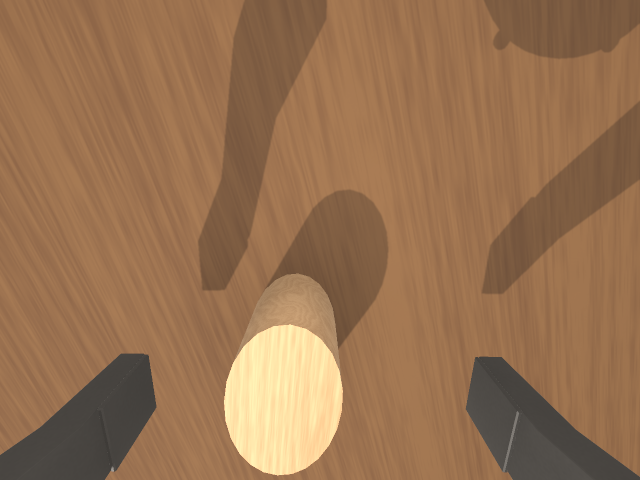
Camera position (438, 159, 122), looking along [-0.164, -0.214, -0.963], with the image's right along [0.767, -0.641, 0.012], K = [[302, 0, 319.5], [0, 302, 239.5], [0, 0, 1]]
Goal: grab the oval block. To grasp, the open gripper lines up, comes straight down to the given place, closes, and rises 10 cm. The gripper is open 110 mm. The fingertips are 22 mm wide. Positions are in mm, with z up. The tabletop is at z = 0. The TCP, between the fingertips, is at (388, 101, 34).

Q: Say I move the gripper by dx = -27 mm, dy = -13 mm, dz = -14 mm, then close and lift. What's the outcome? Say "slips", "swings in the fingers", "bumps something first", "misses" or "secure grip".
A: secure grip
